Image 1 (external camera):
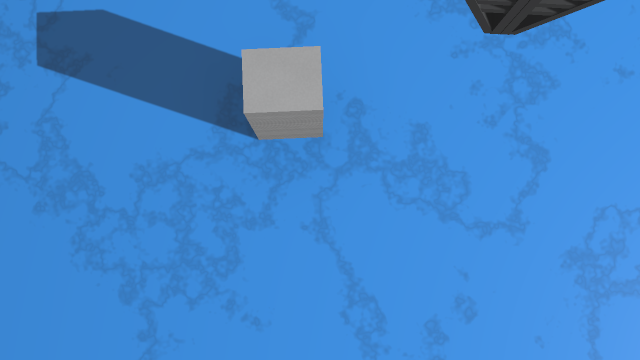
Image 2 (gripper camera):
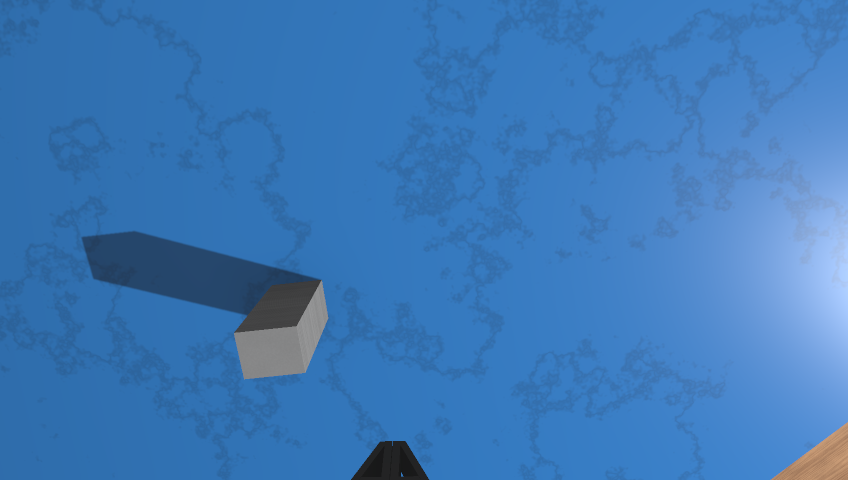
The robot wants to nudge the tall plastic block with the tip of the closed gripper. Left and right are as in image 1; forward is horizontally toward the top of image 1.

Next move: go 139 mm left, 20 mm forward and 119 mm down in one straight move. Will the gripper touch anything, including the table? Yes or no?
No
